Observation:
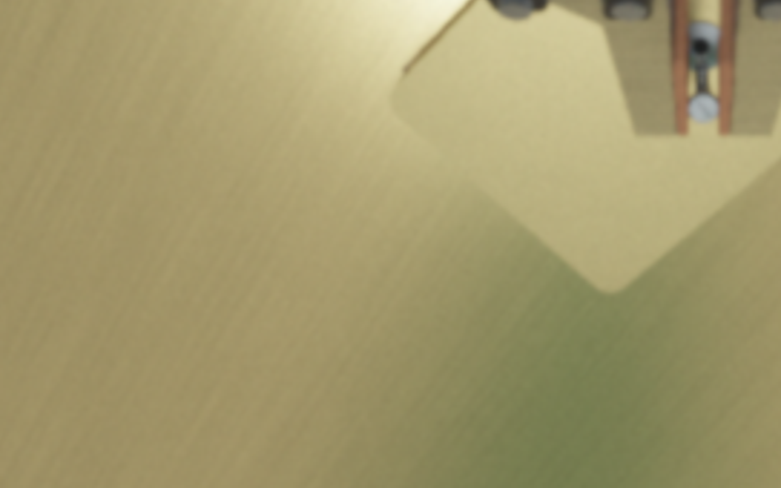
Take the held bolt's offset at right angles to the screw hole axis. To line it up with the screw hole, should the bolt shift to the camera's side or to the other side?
the camera's side
